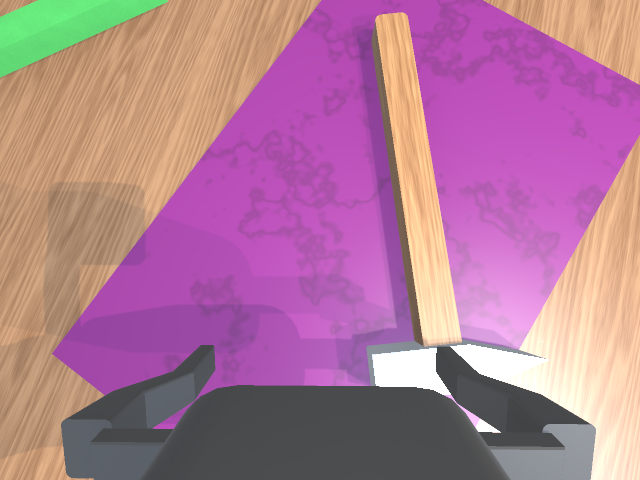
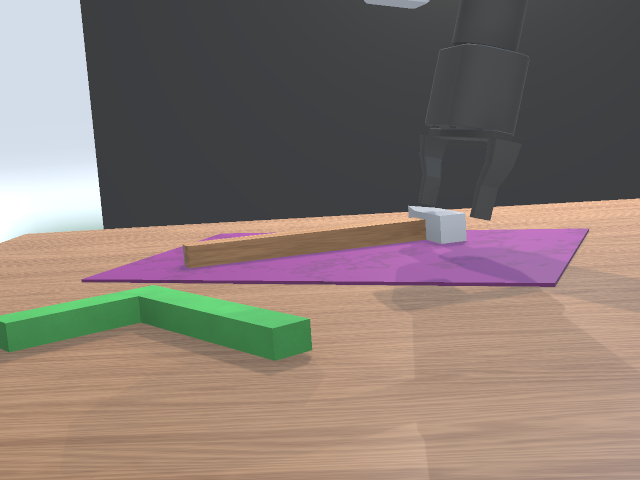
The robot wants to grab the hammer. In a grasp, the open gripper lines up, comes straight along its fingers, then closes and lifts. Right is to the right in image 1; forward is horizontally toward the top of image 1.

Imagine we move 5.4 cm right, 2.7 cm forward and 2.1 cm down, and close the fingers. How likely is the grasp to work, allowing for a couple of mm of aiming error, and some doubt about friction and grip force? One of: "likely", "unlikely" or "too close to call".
likely

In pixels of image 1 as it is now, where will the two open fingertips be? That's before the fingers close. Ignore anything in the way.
[330, 297] and [521, 298]

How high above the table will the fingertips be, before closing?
0.7 cm

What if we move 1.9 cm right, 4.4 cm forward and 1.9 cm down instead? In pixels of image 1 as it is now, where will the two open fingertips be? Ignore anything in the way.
[266, 266] and [454, 266]

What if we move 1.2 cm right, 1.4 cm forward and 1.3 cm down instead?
[248, 324] and [448, 325]

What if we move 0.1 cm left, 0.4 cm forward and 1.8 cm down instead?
[226, 342] and [421, 343]

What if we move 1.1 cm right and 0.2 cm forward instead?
[239, 353] and [460, 354]
